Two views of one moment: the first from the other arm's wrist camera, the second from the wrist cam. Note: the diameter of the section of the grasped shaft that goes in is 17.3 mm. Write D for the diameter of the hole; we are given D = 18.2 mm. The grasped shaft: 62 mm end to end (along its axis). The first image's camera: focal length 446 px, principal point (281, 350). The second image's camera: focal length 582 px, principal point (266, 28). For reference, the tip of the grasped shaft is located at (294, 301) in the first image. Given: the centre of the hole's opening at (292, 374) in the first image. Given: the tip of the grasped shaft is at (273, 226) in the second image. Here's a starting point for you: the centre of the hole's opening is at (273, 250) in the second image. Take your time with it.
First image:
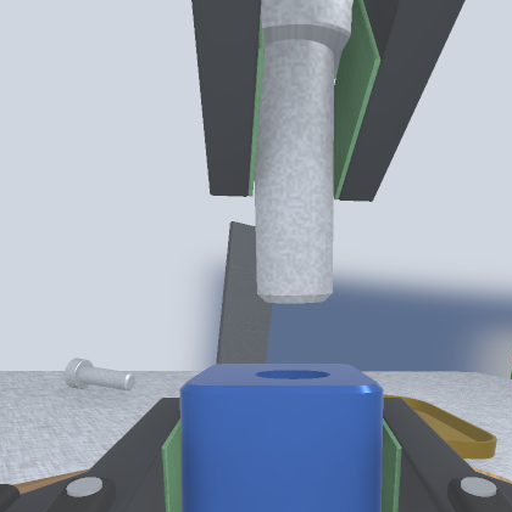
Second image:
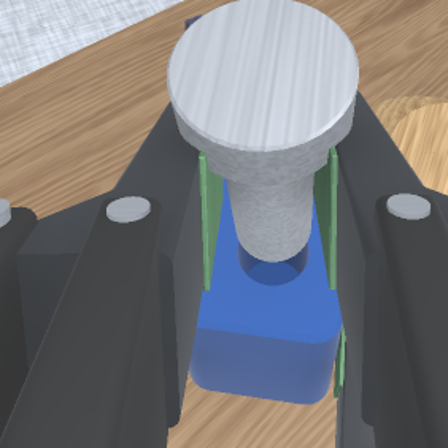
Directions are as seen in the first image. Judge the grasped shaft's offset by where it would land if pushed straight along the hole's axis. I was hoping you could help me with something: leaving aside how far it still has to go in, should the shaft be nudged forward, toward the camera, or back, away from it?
back

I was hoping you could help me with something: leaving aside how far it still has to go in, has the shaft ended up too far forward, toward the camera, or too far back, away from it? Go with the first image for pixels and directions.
forward

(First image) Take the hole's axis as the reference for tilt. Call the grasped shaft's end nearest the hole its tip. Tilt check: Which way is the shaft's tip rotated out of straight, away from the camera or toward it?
The tip is rotated 6° away from the camera.

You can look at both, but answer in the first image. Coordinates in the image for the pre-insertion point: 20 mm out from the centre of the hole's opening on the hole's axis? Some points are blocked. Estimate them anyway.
(292, 290)

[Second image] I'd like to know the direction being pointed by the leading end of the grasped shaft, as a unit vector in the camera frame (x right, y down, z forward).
[0.04, 0.65, 0.76]

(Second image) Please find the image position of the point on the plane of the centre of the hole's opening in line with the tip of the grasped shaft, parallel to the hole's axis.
(273, 261)

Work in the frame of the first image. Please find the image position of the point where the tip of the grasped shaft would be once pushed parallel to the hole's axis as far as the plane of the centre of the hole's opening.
(294, 375)
